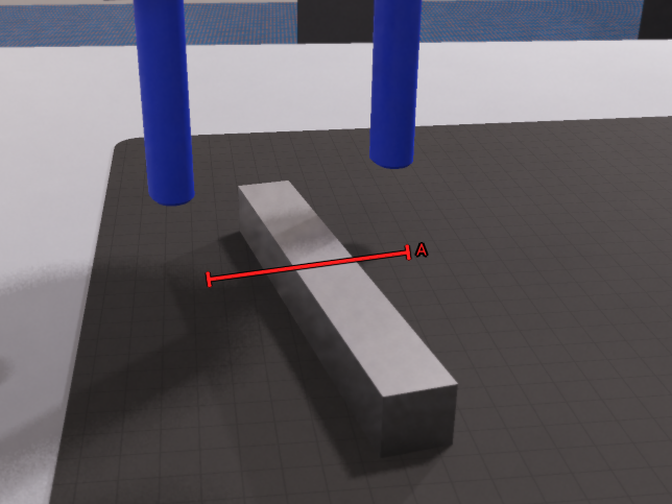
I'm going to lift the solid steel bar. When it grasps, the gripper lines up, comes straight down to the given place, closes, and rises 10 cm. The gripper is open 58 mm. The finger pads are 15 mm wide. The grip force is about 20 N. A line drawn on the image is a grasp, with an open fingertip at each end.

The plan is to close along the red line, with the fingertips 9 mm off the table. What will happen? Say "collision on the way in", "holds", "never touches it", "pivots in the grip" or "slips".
holds
